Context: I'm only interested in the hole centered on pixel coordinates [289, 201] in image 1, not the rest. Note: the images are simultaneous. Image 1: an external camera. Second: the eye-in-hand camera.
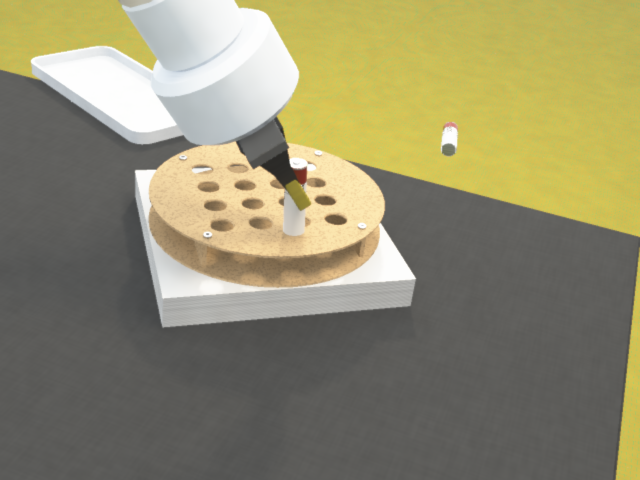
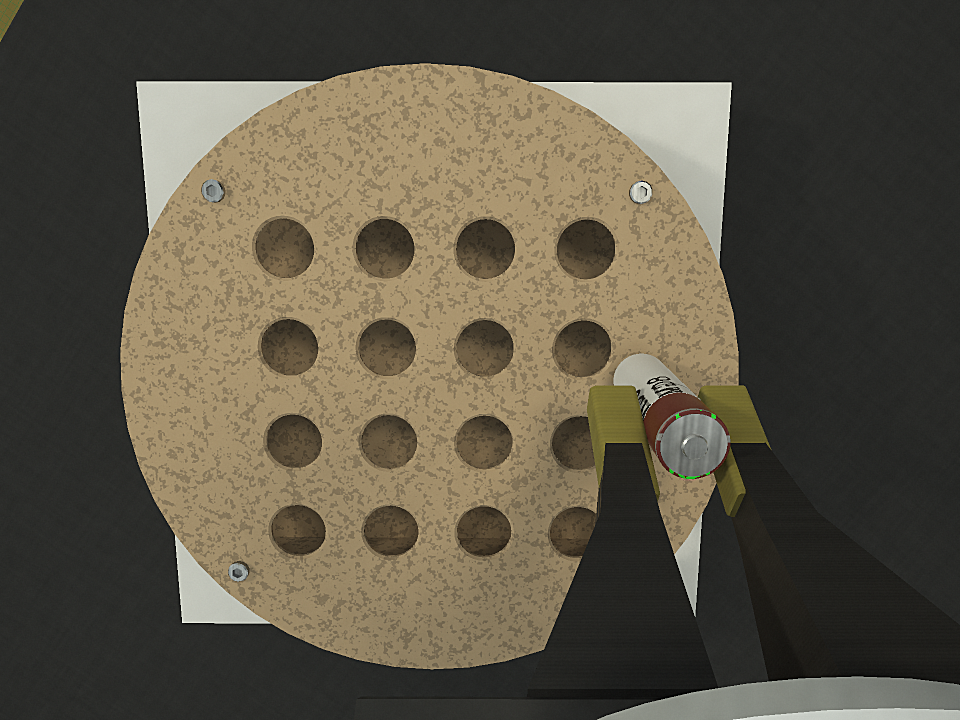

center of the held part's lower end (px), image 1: (293, 230)
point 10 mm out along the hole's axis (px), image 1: (290, 189)
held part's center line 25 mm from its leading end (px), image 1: (295, 197)
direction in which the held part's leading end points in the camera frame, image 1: [-0.05, 0.85, 0.52]
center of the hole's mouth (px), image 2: (485, 349)
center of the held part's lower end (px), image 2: (640, 379)
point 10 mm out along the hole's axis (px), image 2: (485, 355)
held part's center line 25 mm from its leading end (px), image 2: (662, 407)
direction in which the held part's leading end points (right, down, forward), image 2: [0.03, -0.23, 0.97]
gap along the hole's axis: 0.0017 m
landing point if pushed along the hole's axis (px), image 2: (638, 377)
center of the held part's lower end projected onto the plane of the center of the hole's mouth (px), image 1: (293, 233)
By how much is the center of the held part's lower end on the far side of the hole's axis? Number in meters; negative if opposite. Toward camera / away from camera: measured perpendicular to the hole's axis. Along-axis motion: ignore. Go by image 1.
-0.0420
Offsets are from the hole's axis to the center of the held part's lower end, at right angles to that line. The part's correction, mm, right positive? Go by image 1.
-4.9 mm
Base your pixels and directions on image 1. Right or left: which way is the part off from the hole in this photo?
It's off to the right.
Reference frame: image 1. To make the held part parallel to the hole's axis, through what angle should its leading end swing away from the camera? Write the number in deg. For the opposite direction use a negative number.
0.3
